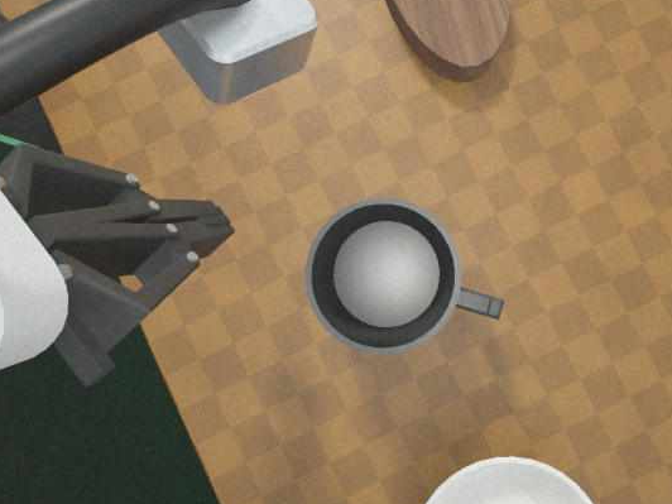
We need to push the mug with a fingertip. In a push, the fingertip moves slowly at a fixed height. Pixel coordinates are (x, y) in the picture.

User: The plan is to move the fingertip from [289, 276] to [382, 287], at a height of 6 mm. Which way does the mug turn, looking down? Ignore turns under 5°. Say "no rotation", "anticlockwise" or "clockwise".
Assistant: anticlockwise
